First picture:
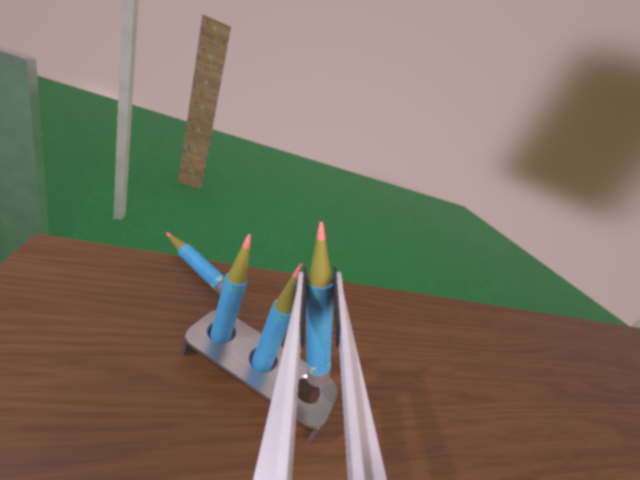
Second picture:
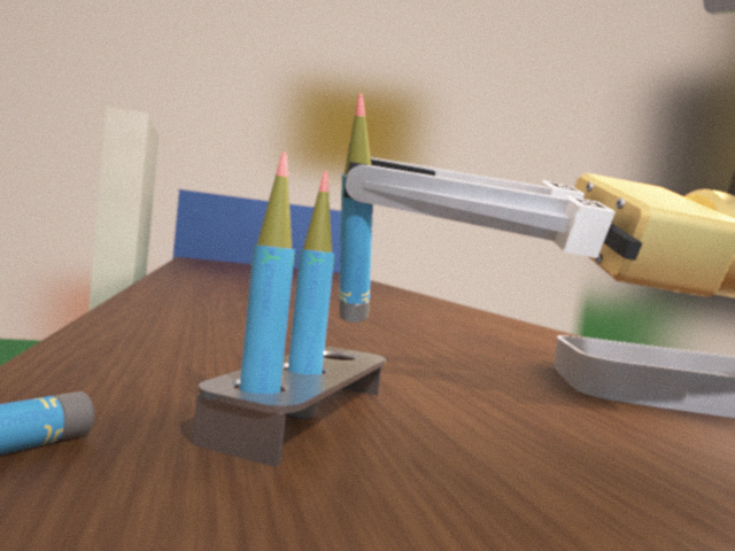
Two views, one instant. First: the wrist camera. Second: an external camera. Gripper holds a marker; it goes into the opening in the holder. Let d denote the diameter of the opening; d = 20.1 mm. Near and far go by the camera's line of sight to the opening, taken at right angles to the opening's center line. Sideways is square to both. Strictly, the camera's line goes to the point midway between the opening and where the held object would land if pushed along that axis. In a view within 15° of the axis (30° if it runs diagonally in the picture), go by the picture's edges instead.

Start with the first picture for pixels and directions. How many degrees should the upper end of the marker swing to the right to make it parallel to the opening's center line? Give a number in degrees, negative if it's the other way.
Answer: 19.6
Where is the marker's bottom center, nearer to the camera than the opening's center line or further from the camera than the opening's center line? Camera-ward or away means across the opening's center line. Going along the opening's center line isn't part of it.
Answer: nearer
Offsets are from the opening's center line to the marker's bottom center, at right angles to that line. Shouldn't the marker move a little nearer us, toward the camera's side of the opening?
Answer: No
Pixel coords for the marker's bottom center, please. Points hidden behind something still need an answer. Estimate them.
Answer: (318,378)
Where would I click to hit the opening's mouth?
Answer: (308,388)
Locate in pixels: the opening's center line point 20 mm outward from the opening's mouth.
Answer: (317,371)
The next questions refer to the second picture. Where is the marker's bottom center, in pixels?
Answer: (353,316)
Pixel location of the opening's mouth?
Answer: (337,355)
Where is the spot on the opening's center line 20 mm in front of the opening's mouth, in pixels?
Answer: (341,318)
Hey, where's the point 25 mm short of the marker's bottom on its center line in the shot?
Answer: (355,273)
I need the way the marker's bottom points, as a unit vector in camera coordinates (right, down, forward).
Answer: [-0.04, 0.93, 0.37]
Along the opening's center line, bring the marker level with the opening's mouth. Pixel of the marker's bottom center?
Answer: (349,356)
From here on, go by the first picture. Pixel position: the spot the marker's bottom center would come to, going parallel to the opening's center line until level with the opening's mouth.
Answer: (307,396)
